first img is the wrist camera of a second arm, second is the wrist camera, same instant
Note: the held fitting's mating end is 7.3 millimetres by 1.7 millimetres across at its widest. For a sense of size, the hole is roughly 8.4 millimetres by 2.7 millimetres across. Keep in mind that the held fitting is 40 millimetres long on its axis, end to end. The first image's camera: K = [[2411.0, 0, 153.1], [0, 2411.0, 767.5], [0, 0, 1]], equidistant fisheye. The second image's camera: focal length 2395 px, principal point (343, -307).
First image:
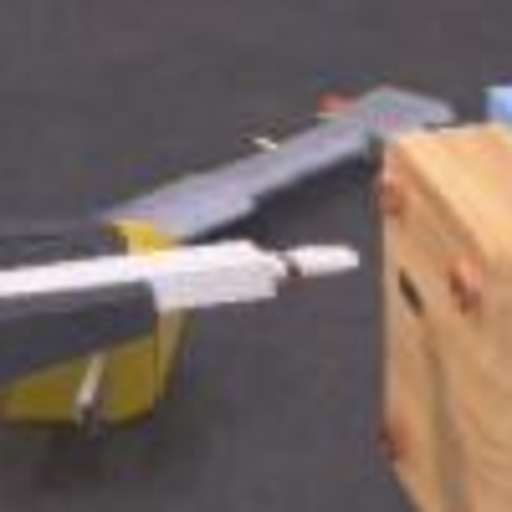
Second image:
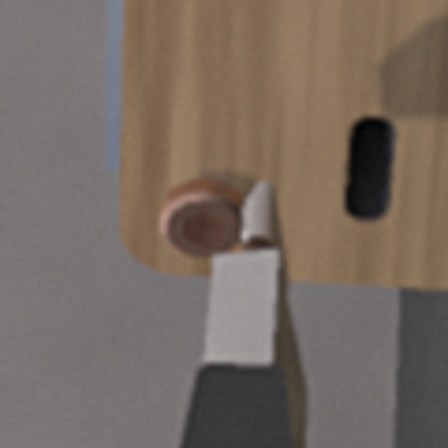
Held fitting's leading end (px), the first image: (352, 257)
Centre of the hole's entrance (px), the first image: (410, 294)
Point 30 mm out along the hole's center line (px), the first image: (131, 331)
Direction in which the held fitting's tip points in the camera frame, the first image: [0.98, -0.15, 0.13]
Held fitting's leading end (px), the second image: (269, 209)
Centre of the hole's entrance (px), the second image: (369, 169)
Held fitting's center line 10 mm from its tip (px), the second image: (261, 328)
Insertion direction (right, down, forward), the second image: [0.01, -0.48, 0.87]
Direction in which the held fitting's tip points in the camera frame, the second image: [0.02, -0.48, 0.87]
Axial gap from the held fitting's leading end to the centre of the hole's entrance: 6.9 mm
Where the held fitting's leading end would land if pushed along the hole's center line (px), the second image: (273, 135)
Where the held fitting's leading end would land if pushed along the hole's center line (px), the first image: (416, 249)
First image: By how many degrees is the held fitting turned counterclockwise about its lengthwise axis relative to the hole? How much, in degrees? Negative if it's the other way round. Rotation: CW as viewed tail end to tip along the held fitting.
12
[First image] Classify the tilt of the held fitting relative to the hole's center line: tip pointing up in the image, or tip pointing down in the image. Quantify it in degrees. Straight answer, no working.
0 deg
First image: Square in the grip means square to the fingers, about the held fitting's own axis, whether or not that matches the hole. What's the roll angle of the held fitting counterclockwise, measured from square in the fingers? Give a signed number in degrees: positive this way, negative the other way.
12
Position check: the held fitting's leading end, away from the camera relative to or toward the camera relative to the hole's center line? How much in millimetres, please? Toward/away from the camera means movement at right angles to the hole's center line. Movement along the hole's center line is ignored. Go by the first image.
Toward, 4.7 mm
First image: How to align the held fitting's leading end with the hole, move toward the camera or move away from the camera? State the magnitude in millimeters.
Away, 4.7 mm
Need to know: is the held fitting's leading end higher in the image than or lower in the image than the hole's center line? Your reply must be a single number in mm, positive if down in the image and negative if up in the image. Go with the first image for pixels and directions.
-4.6
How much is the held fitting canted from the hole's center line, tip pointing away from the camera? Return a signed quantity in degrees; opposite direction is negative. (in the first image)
0
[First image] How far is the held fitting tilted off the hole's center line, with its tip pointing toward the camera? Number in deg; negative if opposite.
0
